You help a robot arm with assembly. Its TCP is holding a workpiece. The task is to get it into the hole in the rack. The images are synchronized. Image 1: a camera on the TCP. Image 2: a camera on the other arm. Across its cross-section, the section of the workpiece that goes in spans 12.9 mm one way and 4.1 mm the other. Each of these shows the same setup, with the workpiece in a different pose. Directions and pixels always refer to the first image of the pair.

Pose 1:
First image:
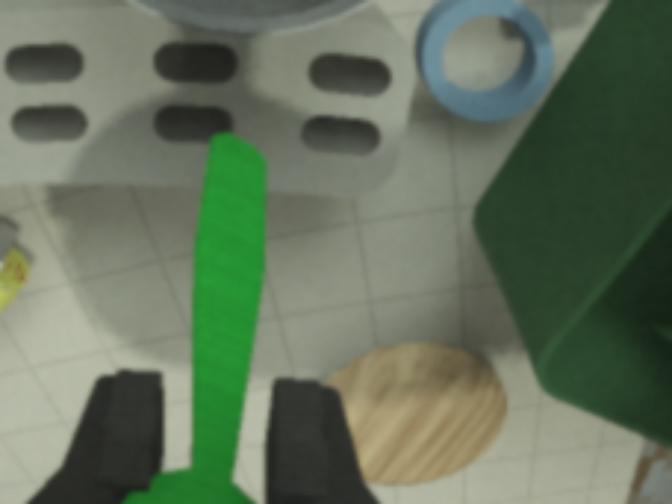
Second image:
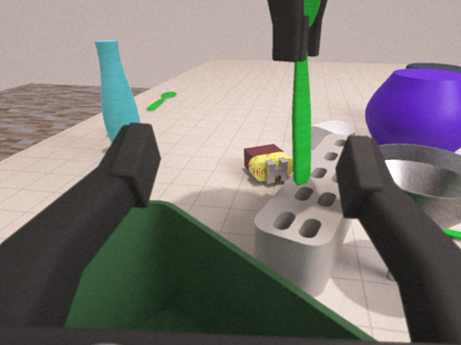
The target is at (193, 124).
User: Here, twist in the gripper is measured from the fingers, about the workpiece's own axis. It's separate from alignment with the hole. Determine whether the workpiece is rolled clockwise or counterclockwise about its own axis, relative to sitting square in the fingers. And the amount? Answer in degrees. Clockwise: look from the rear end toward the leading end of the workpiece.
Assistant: 28° clockwise

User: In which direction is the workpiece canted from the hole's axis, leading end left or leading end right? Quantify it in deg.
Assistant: 1° right

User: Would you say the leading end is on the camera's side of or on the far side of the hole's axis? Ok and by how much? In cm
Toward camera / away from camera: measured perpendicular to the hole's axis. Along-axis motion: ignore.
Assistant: 0.20 cm to the camera's side
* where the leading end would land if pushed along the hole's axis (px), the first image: (240, 121)
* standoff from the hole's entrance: 1.28 cm

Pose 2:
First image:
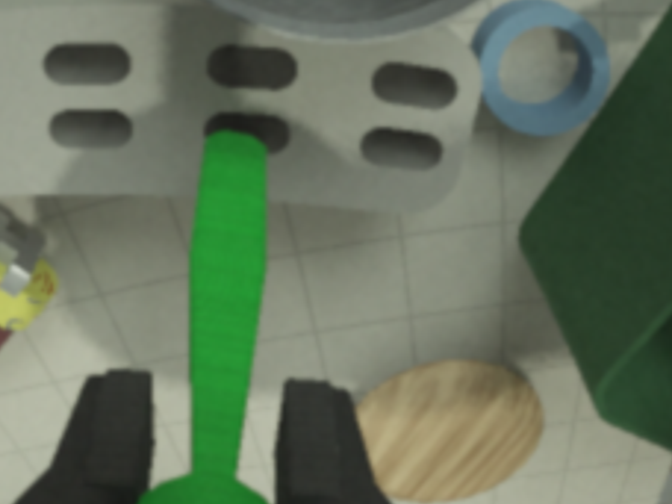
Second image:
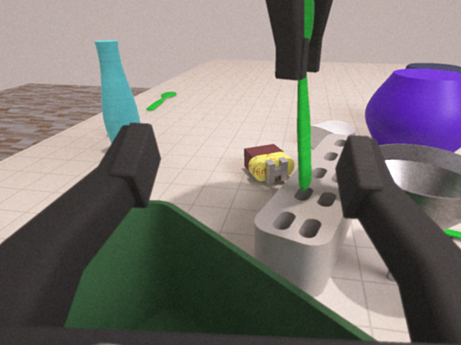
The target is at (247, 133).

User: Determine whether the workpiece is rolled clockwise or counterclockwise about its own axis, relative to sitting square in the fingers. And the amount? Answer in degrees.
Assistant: 9° clockwise

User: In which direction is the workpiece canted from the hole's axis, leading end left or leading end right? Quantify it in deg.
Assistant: 1° right

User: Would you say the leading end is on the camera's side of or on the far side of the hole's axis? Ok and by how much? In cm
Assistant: 0.01 cm to the camera's side
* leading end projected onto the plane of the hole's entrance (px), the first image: (236, 132)
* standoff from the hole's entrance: 0.30 cm

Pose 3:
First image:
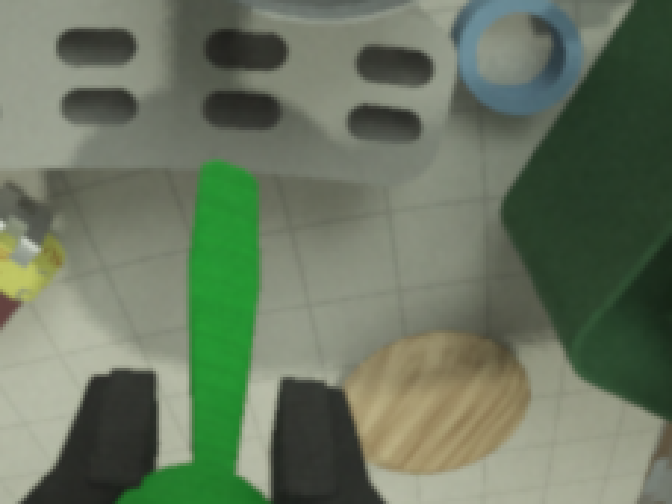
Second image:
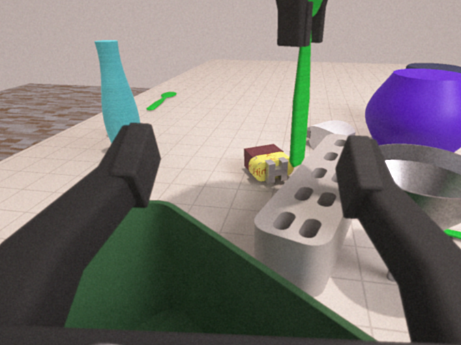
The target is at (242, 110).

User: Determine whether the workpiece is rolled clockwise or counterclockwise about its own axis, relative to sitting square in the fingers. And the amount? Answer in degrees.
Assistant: 19° clockwise

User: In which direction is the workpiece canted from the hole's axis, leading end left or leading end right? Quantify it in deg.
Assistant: 0°

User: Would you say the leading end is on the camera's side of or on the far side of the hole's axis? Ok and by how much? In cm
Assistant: 0.70 cm to the far side
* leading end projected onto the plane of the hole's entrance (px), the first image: (232, 137)
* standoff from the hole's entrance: 1.79 cm

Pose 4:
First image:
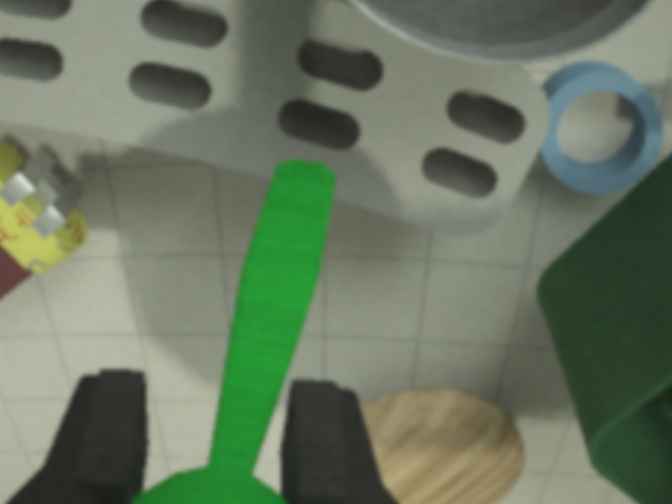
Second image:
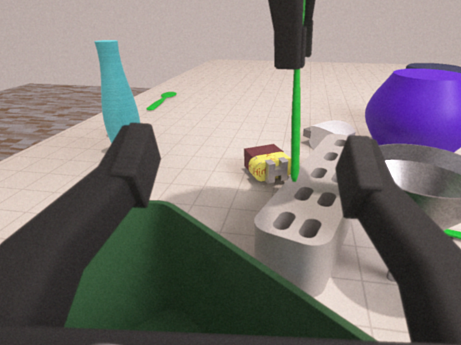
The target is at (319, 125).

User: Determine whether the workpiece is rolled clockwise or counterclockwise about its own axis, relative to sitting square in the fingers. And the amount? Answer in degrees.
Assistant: 0°

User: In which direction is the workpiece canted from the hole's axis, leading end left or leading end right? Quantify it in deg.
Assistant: 5° right

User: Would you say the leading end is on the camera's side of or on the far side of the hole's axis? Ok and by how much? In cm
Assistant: 0.65 cm to the far side
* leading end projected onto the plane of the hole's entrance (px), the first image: (308, 151)
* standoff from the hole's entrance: 0.83 cm
